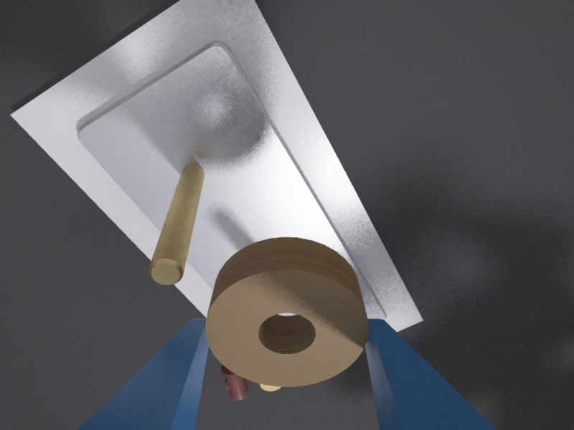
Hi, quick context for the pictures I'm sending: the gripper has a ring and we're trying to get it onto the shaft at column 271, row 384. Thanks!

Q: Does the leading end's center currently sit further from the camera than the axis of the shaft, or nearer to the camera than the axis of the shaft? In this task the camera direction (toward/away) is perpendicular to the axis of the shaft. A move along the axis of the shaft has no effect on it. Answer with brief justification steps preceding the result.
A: Leading end at [286, 296], shaft at [271, 384]
Gap along the axis ≈ 1.7 mm
Pushed straight on, it lands at [286, 292]
Its miss has a component of 89.4 px nearer to the camera
Scale that way ≈ 2.6 px/mm
Offset = 89.4 / 2.6 = 34.4 mm
Final answer: Nearer

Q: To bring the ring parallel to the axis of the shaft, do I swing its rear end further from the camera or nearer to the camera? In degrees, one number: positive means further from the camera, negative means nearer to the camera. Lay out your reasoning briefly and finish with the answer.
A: Leading end at [286, 296]
10 mm back along its center line: [286, 328]
If it were straight, that would be at [290, 328]
The difference has a component of 0.5 px nearer to the camera
At about 3.25 px/mm, that's 0.5 / 3.25 = 0.2 mm
Its rear end leans asin(0.2 / 10) = 1° that way, so its leading end points further from the camera
Final answer: 1

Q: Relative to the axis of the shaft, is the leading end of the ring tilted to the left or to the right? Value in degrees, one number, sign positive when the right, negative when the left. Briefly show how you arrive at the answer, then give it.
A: Leading end at [286, 296]
10 mm back along its center line: [286, 328]
If it were straight, that would be at [290, 328]
The difference has a component of 3.9 px to the left
At about 4.58 px/mm, that's 3.9 / 4.58 = 0.9 mm
Its rear end leans asin(0.9 / 10) = 5° that way, so its leading end points to the right
Final answer: 5

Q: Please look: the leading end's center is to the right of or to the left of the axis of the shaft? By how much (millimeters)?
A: Right, 6.0 mm
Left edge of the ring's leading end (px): [214, 299]
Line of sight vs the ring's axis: 42°
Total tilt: 5°
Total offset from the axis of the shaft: 34.8 mm
